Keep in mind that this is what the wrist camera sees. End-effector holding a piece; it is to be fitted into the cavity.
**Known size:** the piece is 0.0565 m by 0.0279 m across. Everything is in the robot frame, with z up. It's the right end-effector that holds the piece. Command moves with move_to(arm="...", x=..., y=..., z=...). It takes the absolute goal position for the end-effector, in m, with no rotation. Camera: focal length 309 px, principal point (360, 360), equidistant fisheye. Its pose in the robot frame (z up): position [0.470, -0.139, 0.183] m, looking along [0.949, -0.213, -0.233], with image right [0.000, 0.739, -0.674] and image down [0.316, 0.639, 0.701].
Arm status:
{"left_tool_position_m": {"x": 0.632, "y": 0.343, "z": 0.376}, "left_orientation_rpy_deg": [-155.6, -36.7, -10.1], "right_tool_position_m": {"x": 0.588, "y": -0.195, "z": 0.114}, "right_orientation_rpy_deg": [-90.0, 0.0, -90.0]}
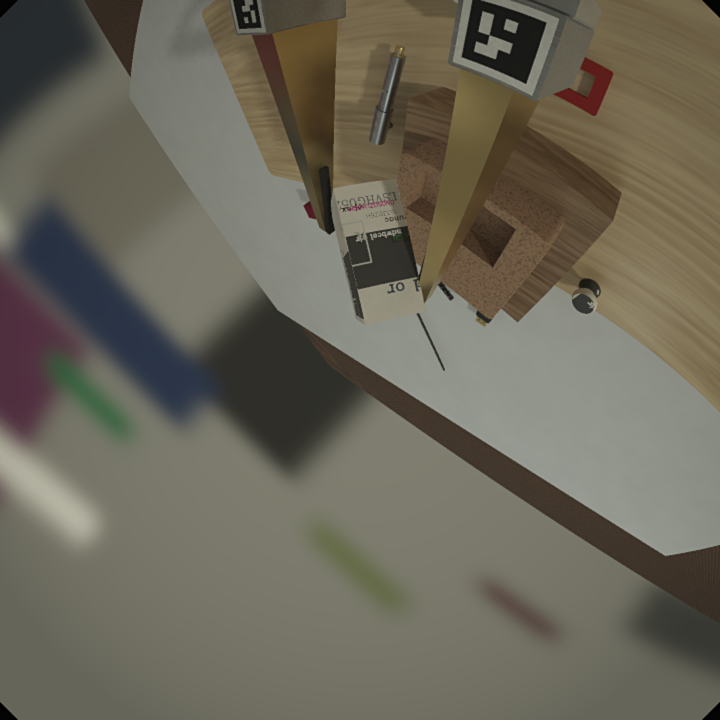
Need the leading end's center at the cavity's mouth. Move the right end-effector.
move_to(arm="right", x=0.591, y=-0.191, z=0.074)

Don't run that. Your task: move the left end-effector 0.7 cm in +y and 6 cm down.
move_to(arm="left", x=0.632, y=0.350, z=0.316)

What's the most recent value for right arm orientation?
[-90.0, 0.0, -90.0]
